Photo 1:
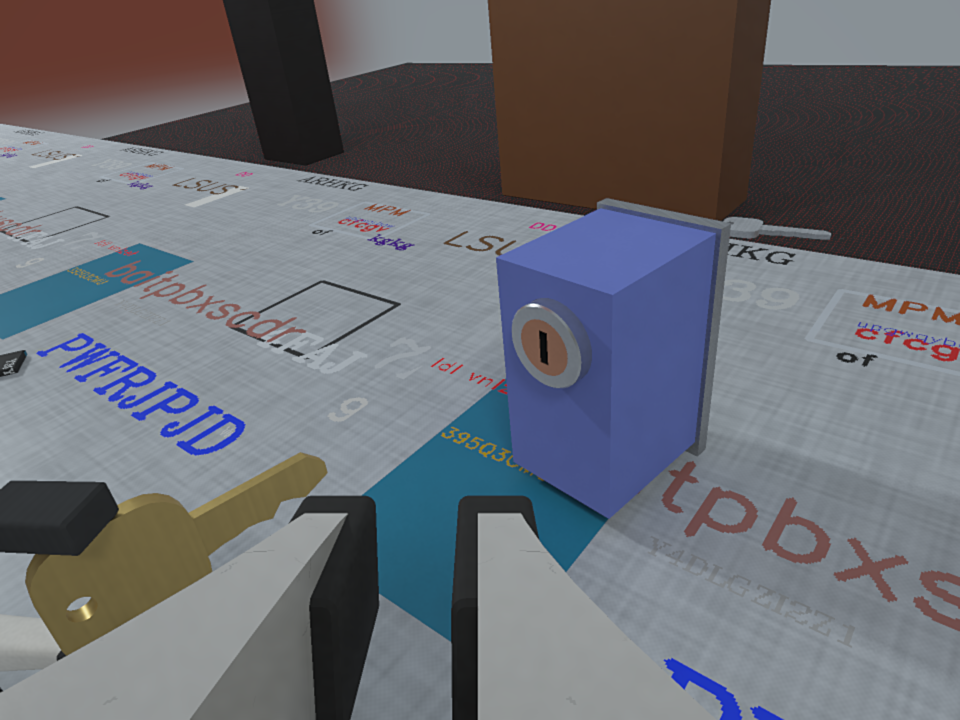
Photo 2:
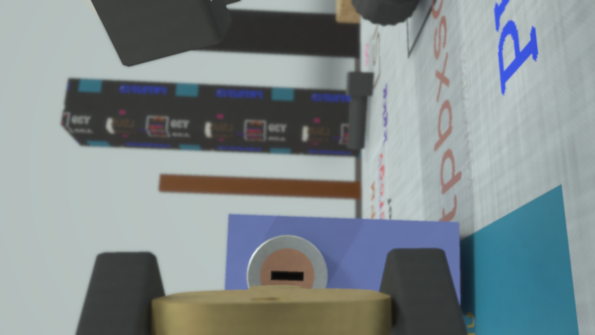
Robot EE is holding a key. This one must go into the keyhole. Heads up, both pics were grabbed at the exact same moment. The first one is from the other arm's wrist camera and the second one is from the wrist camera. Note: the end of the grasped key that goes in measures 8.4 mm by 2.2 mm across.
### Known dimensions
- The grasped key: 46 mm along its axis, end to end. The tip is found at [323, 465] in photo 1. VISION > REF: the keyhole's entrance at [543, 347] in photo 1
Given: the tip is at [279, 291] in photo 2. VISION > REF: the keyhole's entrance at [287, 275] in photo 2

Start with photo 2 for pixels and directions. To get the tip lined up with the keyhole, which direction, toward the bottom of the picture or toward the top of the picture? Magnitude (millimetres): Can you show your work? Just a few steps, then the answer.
Tip at [279, 291], keyhole at [287, 275]
Gap along the axis ≈ 58.5 mm
Pushed straight in, it lands at [276, 279]
Its miss has a component of 3.3 px toward the bottom of the picture
Scale that way ≈ 3.87 px/mm
Offset = 3.3 / 3.87 = 0.9 mm
=> up, 0.9 mm

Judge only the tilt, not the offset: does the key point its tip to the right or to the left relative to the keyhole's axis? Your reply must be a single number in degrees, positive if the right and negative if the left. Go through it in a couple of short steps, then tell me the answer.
Tip at [279, 291]
30 mm back along its center line: [274, 306]
If it were straight, that would be at [281, 307]
The difference has a component of 7.1 px to the left
At about 9.07 px/mm, that's 7.1 / 9.07 = 0.8 mm
Its tail end leans asin(0.8 / 30) = 2° that way, so its tip points to the right
=> 2
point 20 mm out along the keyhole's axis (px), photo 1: [481, 385]
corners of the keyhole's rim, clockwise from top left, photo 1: [538, 329], [547, 333], [548, 365], [540, 362]
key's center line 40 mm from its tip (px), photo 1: [89, 597]
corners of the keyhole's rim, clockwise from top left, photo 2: [270, 270], [303, 271], [303, 281], [270, 280]
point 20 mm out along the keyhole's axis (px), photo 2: [289, 278]
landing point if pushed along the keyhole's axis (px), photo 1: [540, 336]

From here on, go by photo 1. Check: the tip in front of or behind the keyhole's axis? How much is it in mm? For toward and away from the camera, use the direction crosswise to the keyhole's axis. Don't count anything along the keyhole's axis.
in front, 1.1 mm
